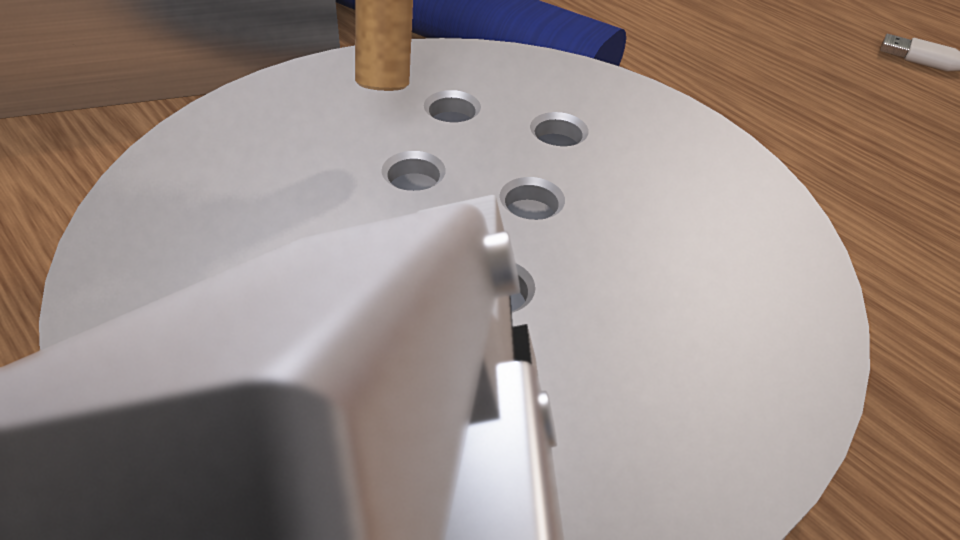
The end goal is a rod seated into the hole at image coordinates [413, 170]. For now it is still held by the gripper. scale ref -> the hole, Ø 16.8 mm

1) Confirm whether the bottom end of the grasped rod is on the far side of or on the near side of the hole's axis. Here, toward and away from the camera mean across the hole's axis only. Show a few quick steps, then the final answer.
Lower end at (382, 85), hole at (413, 170)
Gap along the axis ≈ 23.8 mm
Pushed straight in, it lands at (385, 149)
Its miss has a component of 21.2 px to the far side
Scale that way ≈ 1.9 px/mm
Offset = 21.2 / 1.9 = 11.2 mm
Final answer: Far side

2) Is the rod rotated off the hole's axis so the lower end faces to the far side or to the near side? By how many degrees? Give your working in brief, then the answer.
If it were straight, the rod would be seen about 58° from end-on
It's seen about 78° from end-on
Its upper end leans 78 - 58 = 20° to the far side, so its lower end points to the near side
Final answer: 20° to the near side

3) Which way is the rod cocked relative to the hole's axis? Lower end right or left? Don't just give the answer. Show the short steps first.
Lower end at (382, 85)
20 mm back along its center line: (384, 16)
If it were straight, that would be at (378, 23)
The difference has a component of 5.4 px right
At about 3.51 px/mm, that's 5.4 / 3.51 = 1.5 mm
Its upper end leans asin(1.5 / 20) = 4° that way, so its lower end points left
Final answer: Left
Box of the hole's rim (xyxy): [387, 154, 439, 186]
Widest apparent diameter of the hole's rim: 53 px
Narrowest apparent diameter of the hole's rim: 33 px
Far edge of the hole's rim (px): (412, 154)
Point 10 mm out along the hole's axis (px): (413, 144)
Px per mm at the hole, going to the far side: 2.0
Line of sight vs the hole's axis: 52°
